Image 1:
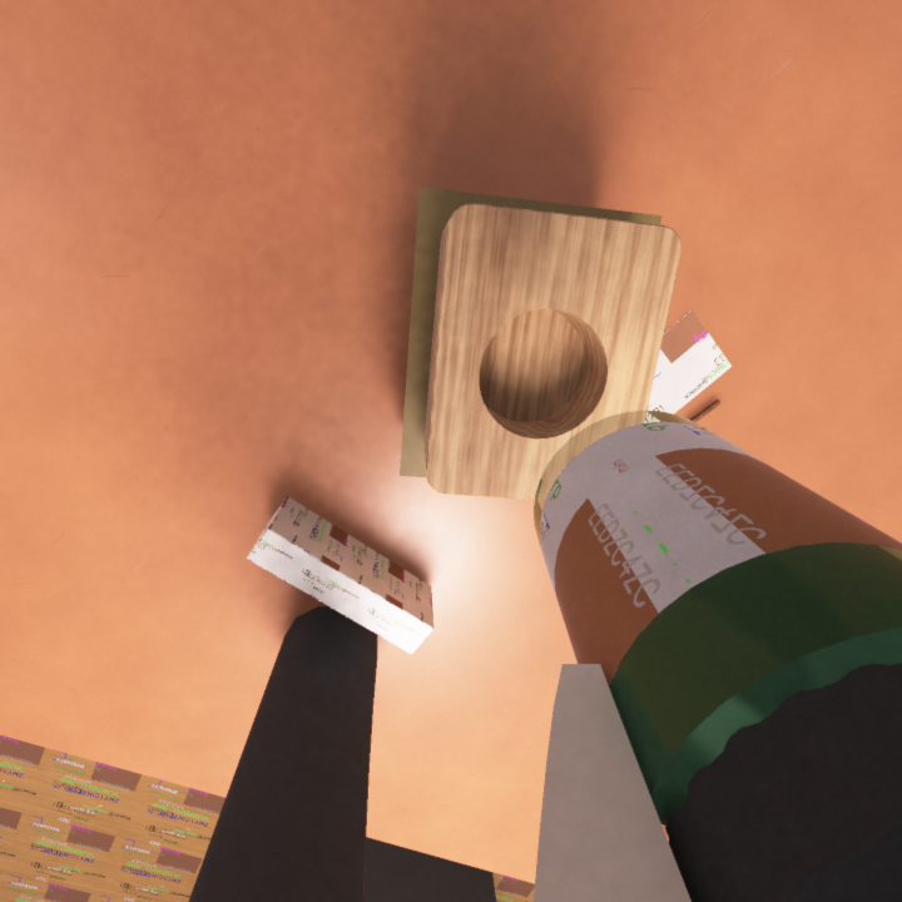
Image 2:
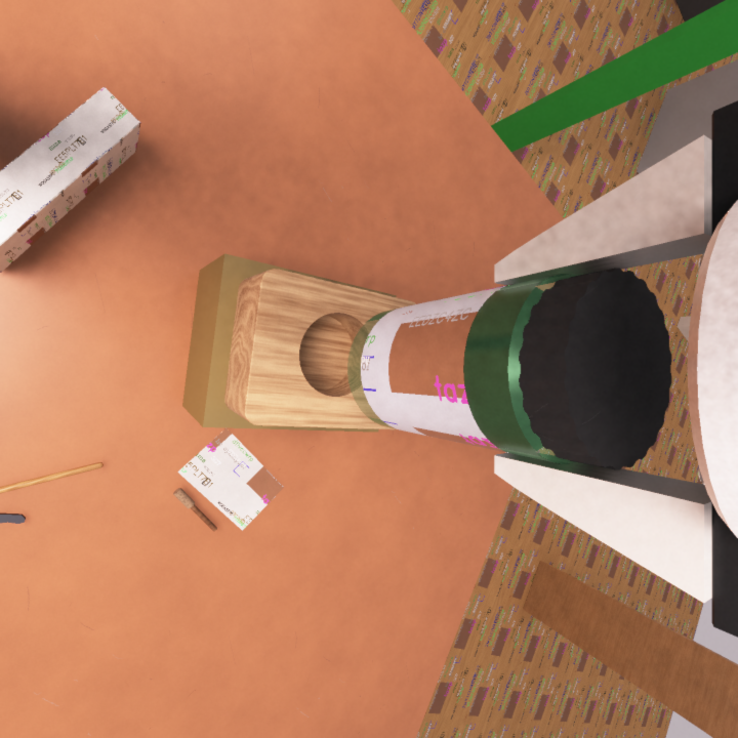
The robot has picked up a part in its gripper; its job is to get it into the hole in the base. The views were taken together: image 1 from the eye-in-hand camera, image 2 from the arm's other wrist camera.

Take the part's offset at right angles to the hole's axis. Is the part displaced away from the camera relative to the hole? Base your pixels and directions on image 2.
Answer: No
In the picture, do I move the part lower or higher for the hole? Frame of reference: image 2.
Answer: Move it higher in the picture.
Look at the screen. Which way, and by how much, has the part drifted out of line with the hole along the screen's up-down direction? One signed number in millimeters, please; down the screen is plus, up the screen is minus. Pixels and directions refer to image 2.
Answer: +3.7 mm
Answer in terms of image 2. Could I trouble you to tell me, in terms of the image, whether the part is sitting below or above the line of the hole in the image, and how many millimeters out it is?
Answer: Below, 3.7 mm
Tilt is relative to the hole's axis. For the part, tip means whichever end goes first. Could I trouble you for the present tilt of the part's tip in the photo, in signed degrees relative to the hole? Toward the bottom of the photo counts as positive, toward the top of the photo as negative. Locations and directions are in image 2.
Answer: +5°
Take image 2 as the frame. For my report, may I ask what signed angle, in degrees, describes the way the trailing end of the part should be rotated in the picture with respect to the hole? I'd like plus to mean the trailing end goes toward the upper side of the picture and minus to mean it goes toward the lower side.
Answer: -5°
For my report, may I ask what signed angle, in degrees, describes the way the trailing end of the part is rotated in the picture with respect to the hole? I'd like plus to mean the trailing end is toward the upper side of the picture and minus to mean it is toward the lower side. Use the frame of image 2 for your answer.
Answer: +5°
